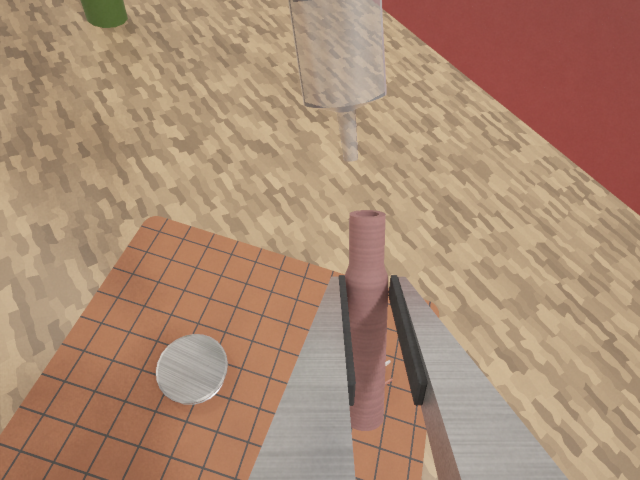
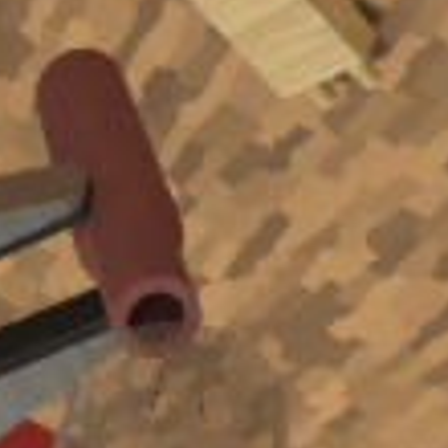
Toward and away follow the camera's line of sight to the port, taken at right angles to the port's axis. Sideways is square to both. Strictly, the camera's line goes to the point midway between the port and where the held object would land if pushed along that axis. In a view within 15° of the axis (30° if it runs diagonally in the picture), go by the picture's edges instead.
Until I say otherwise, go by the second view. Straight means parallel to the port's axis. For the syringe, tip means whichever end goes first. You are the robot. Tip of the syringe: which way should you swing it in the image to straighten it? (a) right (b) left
b

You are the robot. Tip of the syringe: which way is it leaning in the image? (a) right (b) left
a

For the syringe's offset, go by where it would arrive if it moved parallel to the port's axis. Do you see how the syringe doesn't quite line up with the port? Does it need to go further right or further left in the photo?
It needs to go further left.

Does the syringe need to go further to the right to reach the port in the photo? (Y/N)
N

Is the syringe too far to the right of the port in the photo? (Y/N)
Y

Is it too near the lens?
Yes

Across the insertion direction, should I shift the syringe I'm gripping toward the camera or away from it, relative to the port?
I should shift it away from the camera.

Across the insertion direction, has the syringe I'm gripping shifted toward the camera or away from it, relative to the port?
It has shifted toward the camera.
